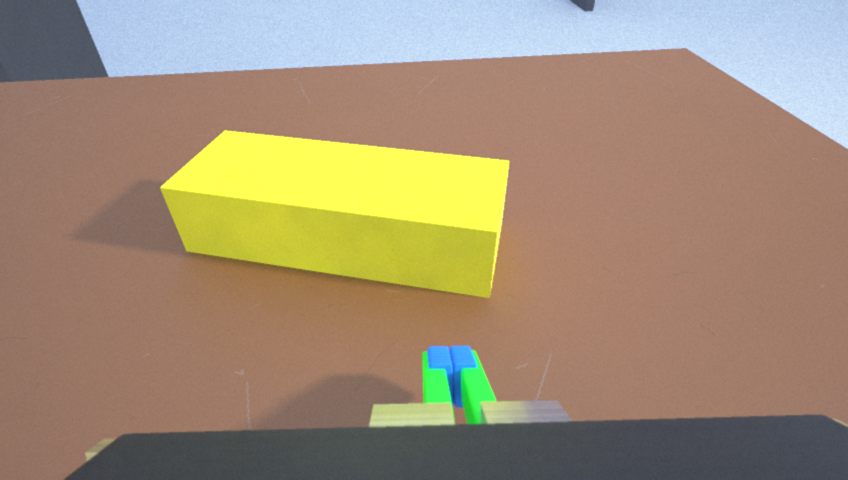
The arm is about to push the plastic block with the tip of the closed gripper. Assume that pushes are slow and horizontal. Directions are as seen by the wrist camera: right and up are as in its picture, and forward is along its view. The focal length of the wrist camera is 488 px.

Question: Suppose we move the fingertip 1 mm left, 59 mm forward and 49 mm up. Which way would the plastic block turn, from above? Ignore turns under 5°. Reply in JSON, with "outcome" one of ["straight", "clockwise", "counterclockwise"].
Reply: {"outcome": "counterclockwise"}

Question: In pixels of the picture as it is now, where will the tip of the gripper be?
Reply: (439, 219)
